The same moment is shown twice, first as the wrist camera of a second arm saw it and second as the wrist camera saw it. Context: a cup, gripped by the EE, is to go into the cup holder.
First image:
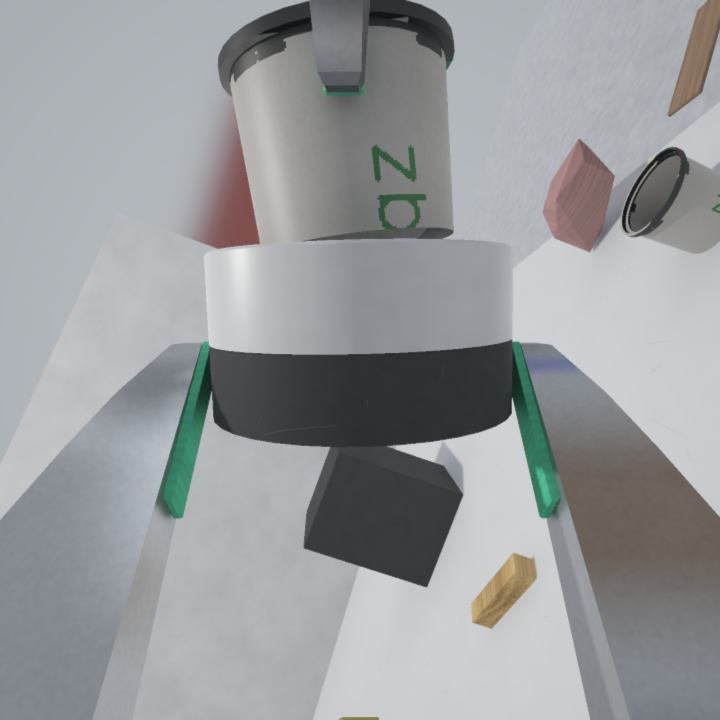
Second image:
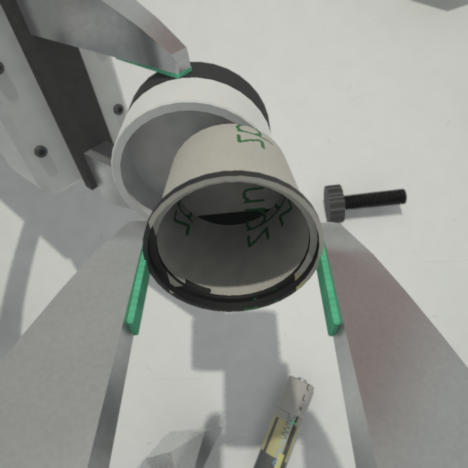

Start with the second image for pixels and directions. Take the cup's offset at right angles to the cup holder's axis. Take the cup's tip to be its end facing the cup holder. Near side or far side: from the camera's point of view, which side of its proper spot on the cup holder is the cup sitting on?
Near side
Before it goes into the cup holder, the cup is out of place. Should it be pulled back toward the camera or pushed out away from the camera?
Pushed out
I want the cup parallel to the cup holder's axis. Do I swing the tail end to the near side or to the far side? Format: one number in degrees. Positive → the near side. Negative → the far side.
-5.7
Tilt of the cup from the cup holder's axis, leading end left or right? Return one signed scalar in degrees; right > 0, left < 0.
-1.2
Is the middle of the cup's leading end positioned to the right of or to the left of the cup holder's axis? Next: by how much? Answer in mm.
right, 9.6 mm
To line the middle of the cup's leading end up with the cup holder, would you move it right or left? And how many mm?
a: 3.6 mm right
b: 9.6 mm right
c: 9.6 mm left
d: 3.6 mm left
c
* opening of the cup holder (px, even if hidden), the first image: (358, 252)
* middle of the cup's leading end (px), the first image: (358, 245)
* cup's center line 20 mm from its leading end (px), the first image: (343, 123)
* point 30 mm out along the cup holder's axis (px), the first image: (353, 41)
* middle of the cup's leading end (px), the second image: (229, 179)
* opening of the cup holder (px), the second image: (194, 178)
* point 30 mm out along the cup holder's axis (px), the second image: (185, 260)
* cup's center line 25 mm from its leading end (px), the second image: (233, 239)
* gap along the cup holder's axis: 1.8 mm
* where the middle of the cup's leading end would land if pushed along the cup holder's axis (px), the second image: (229, 176)
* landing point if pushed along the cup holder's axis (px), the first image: (358, 256)
